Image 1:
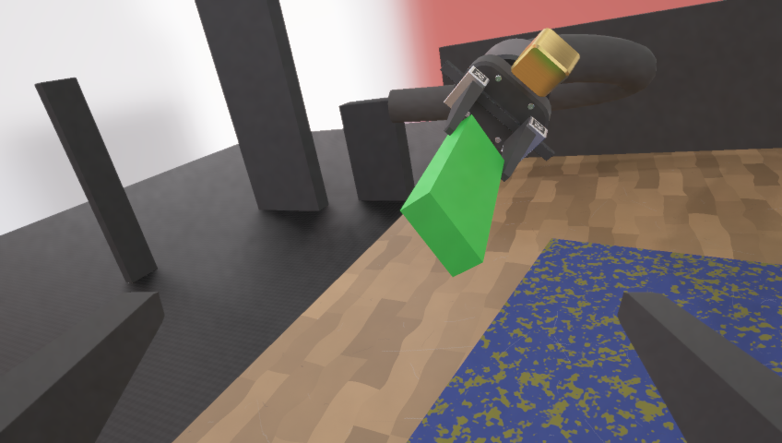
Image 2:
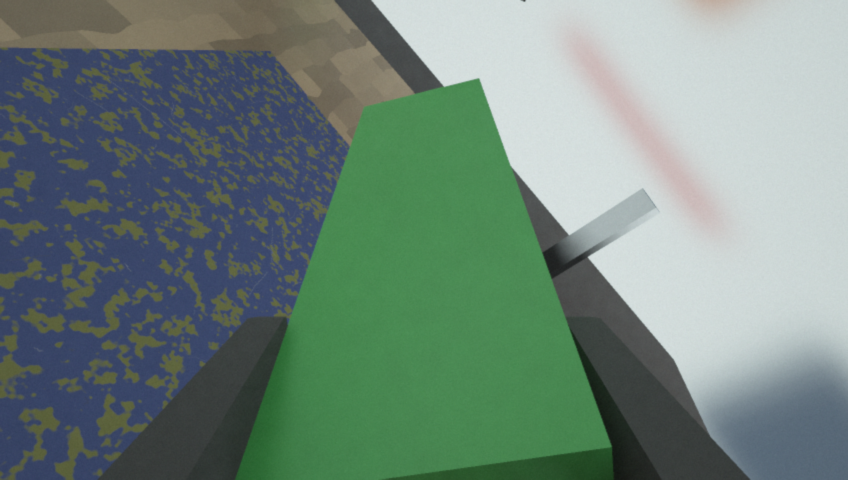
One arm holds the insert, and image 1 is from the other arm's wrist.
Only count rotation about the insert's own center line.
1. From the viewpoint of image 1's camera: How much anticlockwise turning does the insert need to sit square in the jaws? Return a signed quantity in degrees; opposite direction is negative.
14
